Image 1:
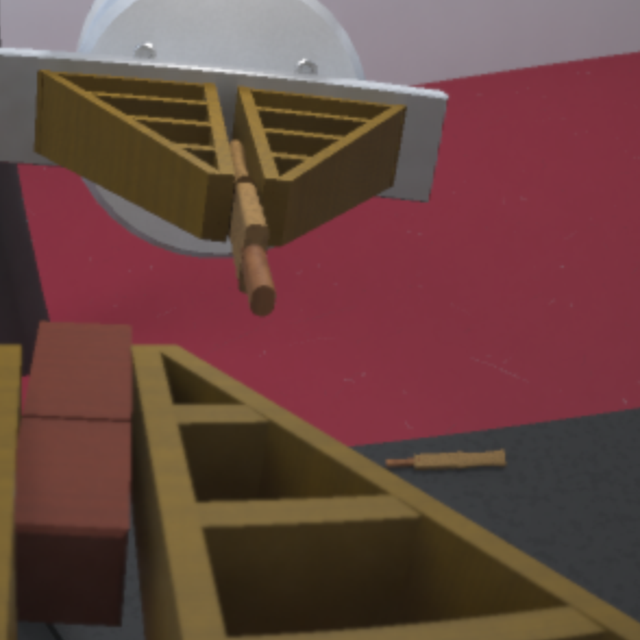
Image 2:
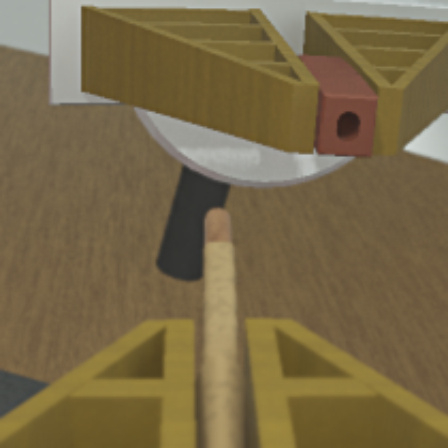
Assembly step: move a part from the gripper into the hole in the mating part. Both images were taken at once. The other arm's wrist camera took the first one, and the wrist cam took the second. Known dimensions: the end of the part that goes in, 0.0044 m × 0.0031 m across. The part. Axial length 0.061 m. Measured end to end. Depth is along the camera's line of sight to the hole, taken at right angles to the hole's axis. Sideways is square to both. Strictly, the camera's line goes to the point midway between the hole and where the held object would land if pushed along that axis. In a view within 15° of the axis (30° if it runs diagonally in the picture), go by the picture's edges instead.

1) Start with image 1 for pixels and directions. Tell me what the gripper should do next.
Tilt the part's tail end 5° toward the camera, pivoting on its tip. Twist it 3° clockwise, as seen from its tail end. Shift the part 20 mm left and 9 mm toward the camera. Then slide it straight in.

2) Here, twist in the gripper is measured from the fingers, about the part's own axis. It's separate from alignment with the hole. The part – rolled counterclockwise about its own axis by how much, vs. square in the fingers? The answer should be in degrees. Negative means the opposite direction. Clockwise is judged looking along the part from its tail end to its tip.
0
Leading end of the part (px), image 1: (263, 301)
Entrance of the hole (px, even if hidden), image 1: (85, 365)
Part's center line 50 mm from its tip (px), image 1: (236, 187)
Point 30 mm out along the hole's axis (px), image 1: (96, 238)
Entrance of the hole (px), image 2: (348, 126)
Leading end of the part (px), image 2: (217, 223)
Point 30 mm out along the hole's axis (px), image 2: (393, 197)
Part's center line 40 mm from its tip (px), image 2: (220, 431)
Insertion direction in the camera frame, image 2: [-0.01, -0.46, 0.89]
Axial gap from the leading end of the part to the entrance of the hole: 26 mm
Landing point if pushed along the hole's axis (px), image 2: (208, 157)
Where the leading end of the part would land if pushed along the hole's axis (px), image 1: (293, 423)
